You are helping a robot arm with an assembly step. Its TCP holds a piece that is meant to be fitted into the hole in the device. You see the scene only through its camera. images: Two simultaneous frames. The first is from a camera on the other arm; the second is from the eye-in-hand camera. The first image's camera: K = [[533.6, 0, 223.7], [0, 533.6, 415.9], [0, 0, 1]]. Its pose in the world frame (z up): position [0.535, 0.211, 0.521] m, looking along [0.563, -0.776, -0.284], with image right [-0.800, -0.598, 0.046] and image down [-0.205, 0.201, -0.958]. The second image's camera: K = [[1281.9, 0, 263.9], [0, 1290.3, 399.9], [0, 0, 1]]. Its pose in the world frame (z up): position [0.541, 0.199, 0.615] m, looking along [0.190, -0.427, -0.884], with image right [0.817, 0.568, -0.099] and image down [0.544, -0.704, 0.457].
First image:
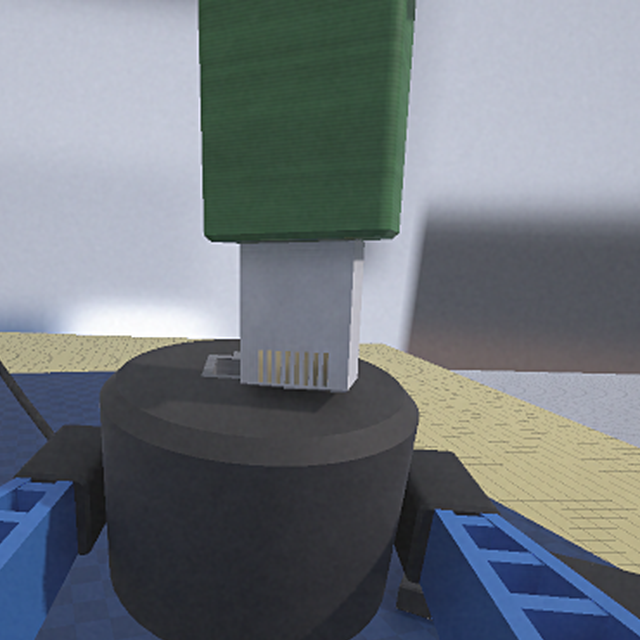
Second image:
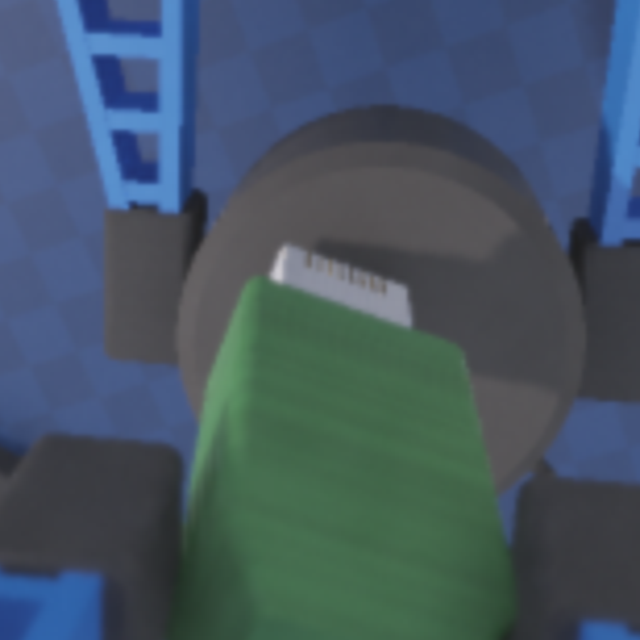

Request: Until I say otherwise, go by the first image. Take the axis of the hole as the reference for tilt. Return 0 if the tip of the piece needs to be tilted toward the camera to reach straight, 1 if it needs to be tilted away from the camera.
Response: 1
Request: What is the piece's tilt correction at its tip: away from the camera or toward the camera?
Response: The tip needs 7° away from the camera.
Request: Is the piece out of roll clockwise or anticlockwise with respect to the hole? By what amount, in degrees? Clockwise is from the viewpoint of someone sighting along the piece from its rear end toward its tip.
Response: 17° clockwise
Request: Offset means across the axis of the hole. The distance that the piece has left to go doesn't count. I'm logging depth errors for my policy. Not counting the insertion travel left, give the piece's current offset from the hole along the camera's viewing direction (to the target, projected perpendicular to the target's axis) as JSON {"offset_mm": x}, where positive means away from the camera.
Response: {"offset_mm": -8.5}
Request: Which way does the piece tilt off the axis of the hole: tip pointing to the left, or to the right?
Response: Right
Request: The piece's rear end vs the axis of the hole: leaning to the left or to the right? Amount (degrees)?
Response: 4° left
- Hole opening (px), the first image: [260, 368]
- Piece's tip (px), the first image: [299, 382]
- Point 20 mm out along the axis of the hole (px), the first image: [271, 199]
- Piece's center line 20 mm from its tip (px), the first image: [304, 188]
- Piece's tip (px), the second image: [332, 296]
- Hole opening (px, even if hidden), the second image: [373, 385]
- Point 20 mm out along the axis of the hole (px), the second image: [369, 471]
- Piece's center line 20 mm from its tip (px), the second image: [334, 399]
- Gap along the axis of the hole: 1.5 mm
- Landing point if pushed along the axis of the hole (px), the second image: [332, 292]
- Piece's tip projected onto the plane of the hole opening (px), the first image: [298, 395]
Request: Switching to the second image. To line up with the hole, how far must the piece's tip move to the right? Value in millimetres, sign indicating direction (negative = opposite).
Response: +4.6
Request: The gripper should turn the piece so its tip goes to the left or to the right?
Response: So the tip goes to the right.
